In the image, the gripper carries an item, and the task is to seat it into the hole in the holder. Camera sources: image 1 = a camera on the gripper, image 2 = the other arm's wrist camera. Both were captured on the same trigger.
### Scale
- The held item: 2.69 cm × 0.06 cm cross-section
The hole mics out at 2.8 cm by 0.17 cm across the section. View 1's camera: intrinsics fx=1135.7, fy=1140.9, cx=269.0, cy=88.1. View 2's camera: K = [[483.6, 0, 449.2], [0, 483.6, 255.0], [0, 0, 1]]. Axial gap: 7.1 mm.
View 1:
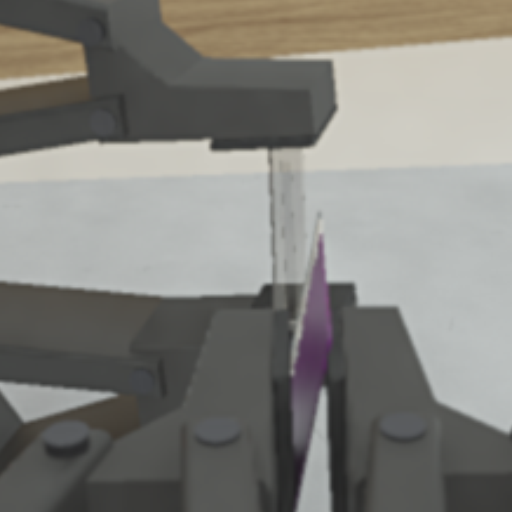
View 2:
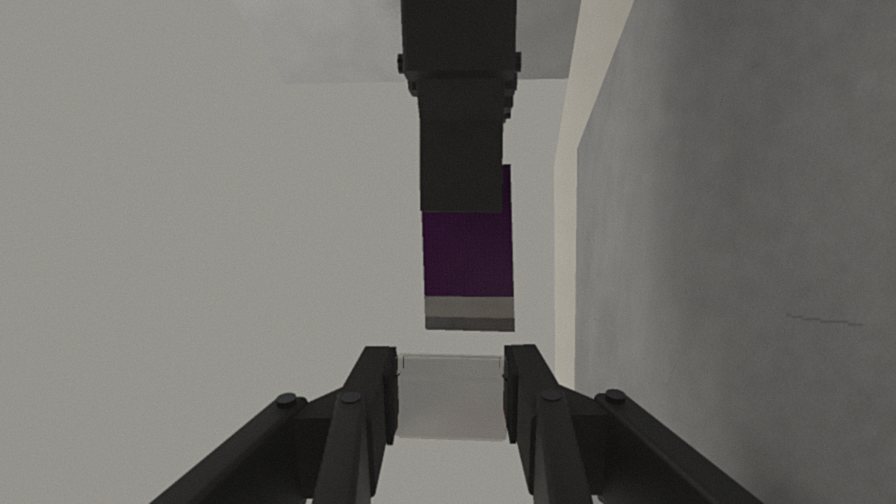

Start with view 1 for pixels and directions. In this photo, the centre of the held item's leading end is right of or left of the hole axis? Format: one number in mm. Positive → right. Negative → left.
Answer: 2.5

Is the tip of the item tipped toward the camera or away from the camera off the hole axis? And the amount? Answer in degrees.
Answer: 2 degrees away

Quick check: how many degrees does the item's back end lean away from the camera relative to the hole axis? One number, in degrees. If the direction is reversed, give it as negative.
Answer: -2

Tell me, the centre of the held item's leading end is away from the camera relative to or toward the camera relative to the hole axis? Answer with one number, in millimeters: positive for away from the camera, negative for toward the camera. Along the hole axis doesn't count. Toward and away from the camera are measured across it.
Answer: 5.0

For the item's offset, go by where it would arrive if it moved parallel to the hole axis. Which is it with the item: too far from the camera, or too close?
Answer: Too far from the camera, 5.0 mm.

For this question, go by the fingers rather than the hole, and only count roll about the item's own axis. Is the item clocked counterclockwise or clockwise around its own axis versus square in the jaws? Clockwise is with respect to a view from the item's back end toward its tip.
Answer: clockwise

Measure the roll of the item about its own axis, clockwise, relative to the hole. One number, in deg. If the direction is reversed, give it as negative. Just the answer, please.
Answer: 12
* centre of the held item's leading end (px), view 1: (304, 290)
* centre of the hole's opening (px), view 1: (288, 244)
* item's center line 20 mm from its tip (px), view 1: (306, 343)
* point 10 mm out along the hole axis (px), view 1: (288, 268)
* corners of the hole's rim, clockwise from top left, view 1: (280, 163), (291, 163), (296, 322), (286, 322)
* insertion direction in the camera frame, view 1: [0.02, -0.24, 0.97]
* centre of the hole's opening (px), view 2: (451, 356)
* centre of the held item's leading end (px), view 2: (469, 330)
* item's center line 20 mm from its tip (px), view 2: (467, 262)
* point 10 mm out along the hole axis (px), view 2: (451, 322)
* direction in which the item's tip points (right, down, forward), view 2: [0.03, 1.00, 0.05]
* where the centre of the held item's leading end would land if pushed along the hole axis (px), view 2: (468, 354)
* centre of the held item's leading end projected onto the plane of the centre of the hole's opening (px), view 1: (304, 272)
